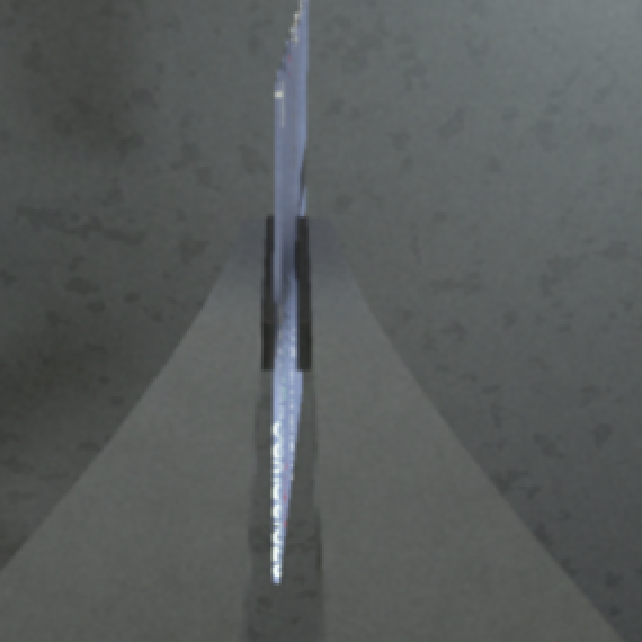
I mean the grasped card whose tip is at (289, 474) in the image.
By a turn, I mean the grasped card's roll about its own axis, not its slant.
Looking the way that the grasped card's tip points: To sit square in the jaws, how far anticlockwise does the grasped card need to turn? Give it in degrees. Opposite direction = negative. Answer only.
5
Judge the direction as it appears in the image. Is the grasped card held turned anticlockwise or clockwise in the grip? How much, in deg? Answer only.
Clockwise, 5 deg
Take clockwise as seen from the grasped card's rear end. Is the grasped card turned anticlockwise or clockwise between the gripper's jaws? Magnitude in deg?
Clockwise, 5 deg
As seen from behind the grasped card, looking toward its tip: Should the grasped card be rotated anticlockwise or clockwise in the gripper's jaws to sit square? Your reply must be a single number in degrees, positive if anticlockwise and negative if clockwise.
5
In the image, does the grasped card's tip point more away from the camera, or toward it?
Away
